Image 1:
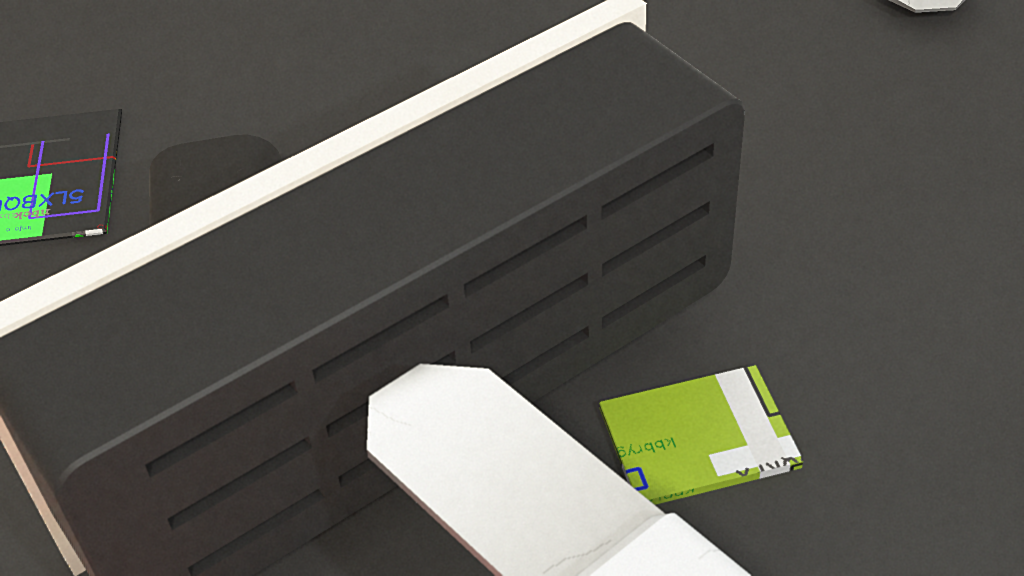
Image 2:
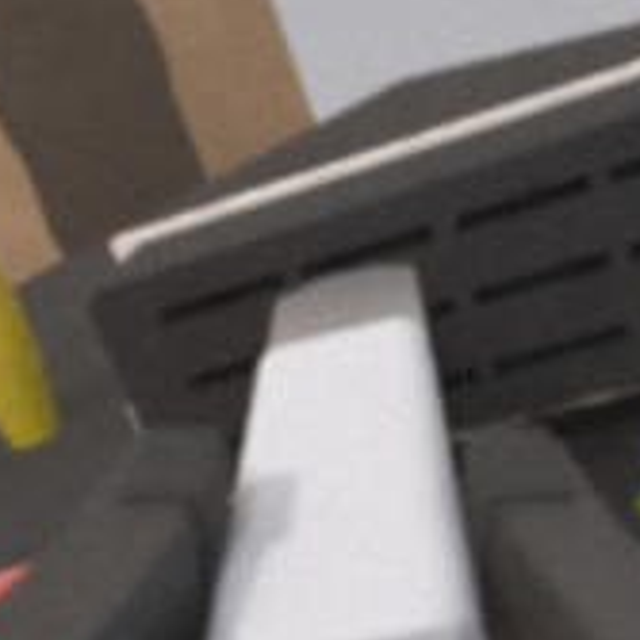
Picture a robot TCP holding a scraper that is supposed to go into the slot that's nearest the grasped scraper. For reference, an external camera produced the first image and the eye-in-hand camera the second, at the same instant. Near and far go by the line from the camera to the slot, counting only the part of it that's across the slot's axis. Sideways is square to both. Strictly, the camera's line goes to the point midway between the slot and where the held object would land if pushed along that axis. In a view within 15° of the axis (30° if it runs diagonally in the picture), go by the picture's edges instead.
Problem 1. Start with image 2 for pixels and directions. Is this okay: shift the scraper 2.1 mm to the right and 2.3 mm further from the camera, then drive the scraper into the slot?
No. That move goes the wrong way. Swing the scraper's back end 5.1° to the left and 3.7° further from the camera, pivoting on its tip. Twist it 4.8° anticlockwise, as seen from its back end. Shift the scraper 2.1 mm to the right and 2.3 mm nearer to the camera. Then push it straight in.

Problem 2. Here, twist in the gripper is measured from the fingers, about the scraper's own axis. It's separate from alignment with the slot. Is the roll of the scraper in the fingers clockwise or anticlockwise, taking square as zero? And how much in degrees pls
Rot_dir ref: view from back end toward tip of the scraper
anticlockwise, 14.7°
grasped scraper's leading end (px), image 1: x=395, y=382
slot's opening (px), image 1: x=382, y=337
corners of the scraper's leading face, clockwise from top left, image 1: x=369, y=396, x=420, y=364, x=420, y=367, x=369, y=400
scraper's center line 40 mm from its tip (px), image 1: x=581, y=544
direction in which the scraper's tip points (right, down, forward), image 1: [-0.68, -0.52, 0.52]
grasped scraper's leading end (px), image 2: x=345, y=276
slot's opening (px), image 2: x=365, y=253
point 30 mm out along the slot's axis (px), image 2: x=348, y=309
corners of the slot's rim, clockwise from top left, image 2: x=297, y=266, x=429, y=224, x=435, y=241, x=303, y=282
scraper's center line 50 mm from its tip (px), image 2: x=345, y=377
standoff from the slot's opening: 8.2 mm
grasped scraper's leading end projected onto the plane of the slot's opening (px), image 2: x=350, y=262
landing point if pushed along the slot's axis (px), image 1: x=366, y=349
